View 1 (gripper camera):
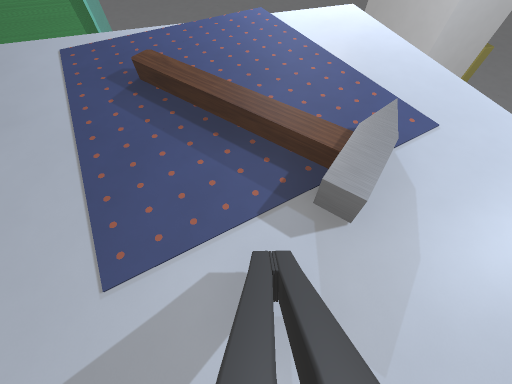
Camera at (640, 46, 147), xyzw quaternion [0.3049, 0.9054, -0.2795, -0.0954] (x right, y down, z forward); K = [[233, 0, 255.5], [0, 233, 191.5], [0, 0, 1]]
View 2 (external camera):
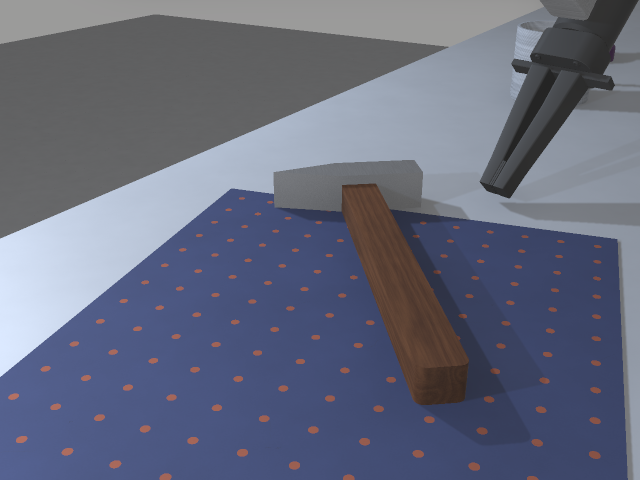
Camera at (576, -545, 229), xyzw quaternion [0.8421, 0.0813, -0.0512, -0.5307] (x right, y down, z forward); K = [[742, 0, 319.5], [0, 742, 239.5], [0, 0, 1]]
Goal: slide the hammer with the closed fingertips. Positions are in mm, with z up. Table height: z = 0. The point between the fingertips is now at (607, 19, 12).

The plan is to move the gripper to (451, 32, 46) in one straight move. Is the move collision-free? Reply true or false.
false
